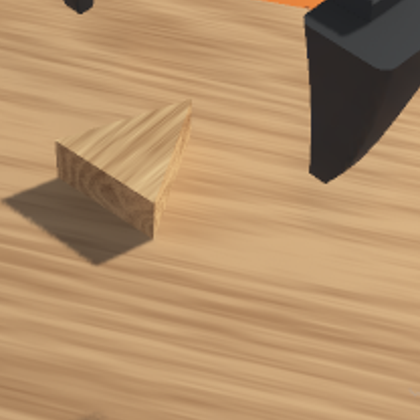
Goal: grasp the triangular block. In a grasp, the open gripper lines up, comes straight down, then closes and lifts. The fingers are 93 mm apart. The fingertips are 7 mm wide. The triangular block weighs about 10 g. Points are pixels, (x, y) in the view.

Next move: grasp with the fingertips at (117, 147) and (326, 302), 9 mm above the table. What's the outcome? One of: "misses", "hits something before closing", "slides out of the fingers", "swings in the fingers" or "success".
hits something before closing
